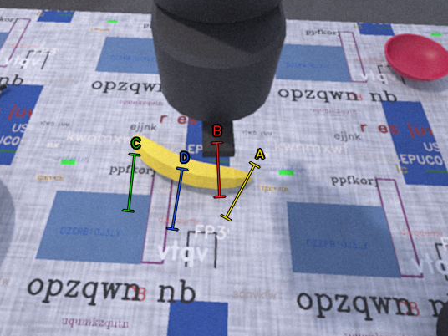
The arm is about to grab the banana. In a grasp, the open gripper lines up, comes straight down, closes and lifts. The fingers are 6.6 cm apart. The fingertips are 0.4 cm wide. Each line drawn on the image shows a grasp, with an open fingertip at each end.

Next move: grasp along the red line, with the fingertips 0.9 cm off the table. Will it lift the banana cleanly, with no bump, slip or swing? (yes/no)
yes
